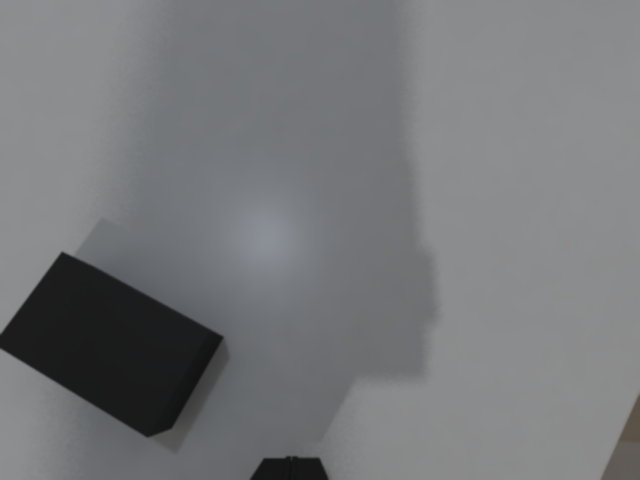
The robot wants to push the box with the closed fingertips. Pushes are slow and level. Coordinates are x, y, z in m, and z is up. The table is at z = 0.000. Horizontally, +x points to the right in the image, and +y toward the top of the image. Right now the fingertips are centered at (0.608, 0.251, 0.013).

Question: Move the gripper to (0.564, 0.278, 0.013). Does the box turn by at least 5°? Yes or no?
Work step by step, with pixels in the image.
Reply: The push goes from (292, 471) to (166, 380).
In the image, it goes mostly left.
The center of mass is at (116, 340).
The push's line passes through the center of mass.
Pushing left, through the center of mass, slides it with almost no turn.
Answer: No

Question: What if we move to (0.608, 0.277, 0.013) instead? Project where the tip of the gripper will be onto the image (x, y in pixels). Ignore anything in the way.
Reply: (293, 383)
